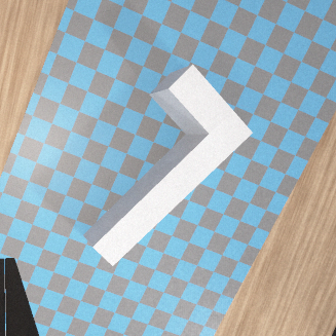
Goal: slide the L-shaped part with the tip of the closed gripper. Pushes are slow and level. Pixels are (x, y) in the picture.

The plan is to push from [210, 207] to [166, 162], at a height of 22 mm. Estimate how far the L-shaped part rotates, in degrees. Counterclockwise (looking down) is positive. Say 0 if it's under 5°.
0
